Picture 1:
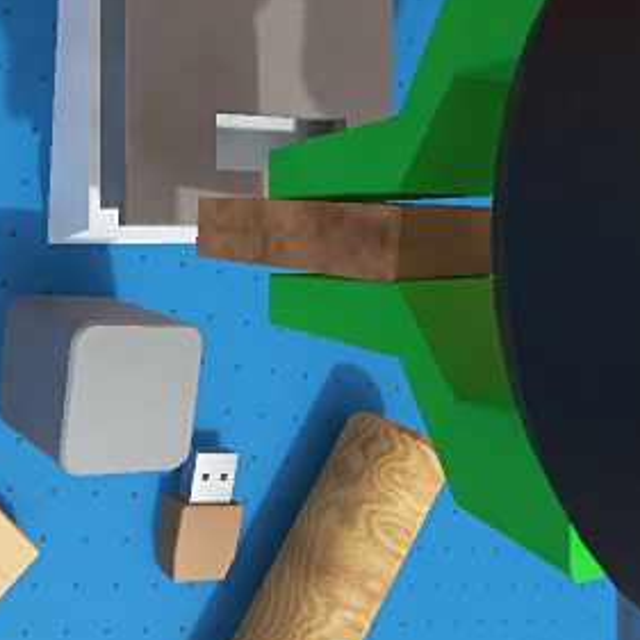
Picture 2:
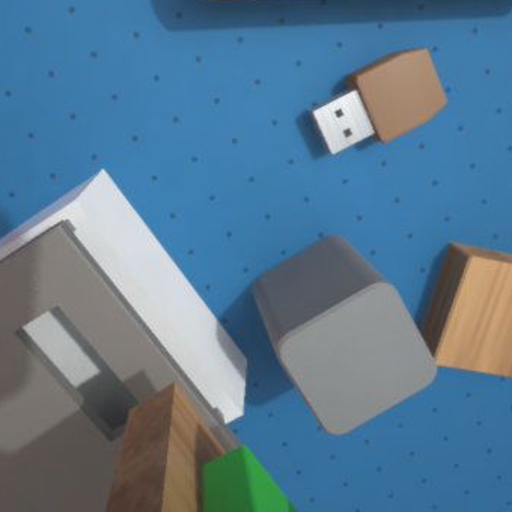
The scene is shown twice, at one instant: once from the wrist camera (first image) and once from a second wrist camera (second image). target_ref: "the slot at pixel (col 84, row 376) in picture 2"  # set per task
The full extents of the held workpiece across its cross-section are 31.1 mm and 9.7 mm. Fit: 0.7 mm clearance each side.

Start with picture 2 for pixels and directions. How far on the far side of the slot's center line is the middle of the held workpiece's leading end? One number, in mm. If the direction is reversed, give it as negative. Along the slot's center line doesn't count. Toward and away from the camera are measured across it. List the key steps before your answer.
Picture 2: leading end at (200, 460), slot at (84, 376)
Picture 1: leading end at (261, 226), slot at (283, 143)
Let g be the gap along the axis, d the offset away from picture 2's camera, and s the offset to the right in picture 2
s ≈ 24.7 mm
In picture 2 it looks 7.9 mm out along the axis: 0.66 g + 0.74 d - 0.12 s = 7.9
In picture 1 it looks -5.0 mm out along the axis: 0.7 g - 0.44 d - 0.56 s = -5.0
Solving: g = 14.0 mm, d = 2.2 mm
=> 2.2

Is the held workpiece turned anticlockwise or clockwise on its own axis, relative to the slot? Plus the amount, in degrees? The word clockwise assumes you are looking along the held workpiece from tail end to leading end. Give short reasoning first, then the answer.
Across its leading end, its midline runs from (180, 472) to (220, 448)
Matched to the slot, that would run from (181, 472) to (220, 448)
So it's rolled about 0°
=> 0°

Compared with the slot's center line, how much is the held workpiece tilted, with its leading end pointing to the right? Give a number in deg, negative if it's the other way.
2

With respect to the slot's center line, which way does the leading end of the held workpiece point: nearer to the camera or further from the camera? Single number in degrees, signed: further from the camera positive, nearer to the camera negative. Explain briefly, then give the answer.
If it were straight, the held workpiece would be seen about 48° from end-on
It's seen about 39° from end-on
Its tail end leans 48 - 39 = 9° nearer to the camera, so its leading end points further from the camera
=> 9
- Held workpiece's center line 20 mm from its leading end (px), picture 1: (372, 235)
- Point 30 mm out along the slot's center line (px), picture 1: (426, 122)
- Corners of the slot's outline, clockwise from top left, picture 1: (216, 110), (346, 119), (346, 173), (216, 169)
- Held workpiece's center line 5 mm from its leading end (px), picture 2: (200, 482)
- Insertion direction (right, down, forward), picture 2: [0.00, -0.26, 0.97]
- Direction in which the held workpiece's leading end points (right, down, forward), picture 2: [0.00, -0.11, 0.99]
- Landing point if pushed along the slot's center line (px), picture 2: (201, 401)
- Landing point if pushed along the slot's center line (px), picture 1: (206, 227)

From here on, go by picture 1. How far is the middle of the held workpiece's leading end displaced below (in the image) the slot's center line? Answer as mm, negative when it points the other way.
14.7
